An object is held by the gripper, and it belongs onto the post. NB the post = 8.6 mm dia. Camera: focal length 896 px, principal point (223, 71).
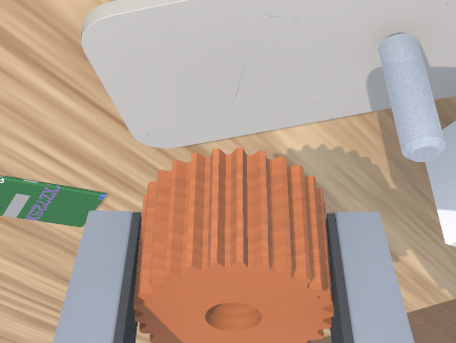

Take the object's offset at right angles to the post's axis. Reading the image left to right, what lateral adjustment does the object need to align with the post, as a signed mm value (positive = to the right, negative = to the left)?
+37.7 mm

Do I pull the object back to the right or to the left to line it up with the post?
right

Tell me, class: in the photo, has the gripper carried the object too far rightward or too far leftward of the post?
It has carried it too far leftward.

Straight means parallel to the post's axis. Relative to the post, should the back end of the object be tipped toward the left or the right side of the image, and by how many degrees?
Toward the right side, 4 degrees

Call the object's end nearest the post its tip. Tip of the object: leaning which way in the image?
Right

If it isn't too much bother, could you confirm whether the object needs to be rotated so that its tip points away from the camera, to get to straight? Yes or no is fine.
No
